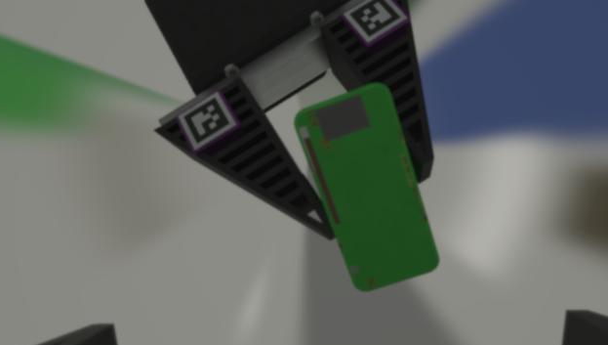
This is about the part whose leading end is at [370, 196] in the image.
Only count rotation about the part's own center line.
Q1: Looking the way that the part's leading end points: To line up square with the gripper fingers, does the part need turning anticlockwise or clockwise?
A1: Clockwise
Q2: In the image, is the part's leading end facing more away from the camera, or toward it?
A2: Toward
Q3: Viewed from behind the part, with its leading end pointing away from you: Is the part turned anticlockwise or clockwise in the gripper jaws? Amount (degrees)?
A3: 12 deg anticlockwise
